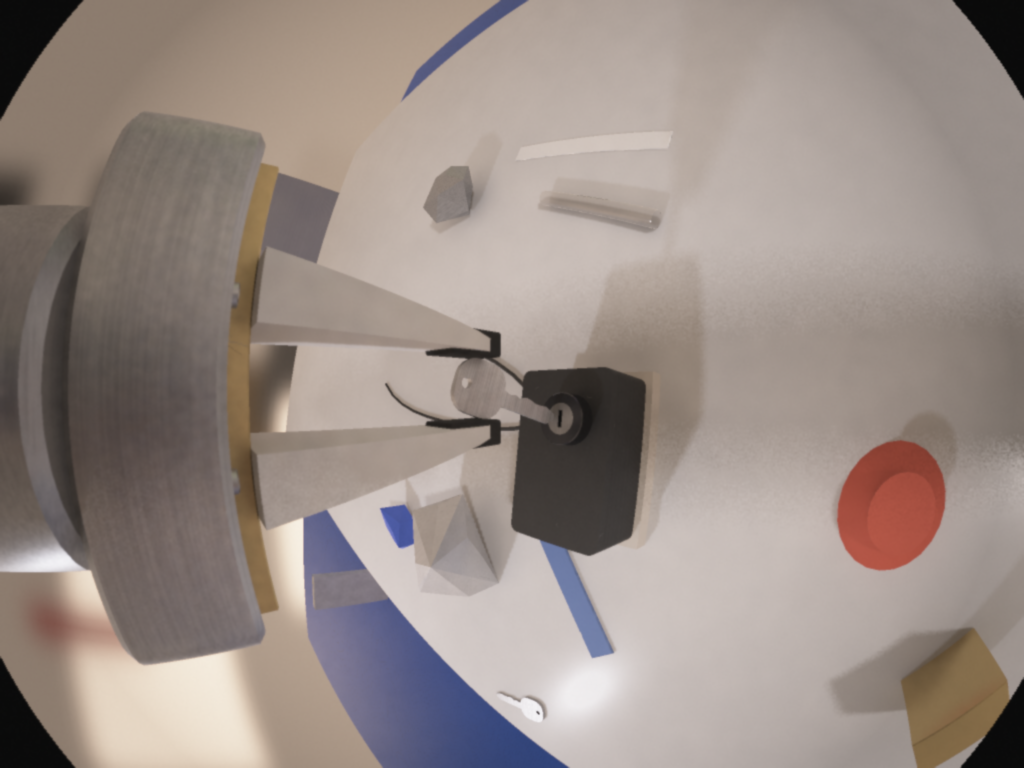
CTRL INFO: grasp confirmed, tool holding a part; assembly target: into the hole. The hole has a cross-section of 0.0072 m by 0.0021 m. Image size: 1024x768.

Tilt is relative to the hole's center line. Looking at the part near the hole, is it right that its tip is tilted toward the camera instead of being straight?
Yes
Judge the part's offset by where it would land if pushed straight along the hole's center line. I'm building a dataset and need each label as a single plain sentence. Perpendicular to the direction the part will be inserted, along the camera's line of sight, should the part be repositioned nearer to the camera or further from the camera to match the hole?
It should be repositioned nearer to the camera.
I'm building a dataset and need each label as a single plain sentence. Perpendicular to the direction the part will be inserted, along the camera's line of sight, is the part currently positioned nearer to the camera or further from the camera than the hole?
It is positioned further from the camera.
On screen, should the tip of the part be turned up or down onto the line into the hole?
up
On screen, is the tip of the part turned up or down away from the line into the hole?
down
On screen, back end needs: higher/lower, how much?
Lower, 11°
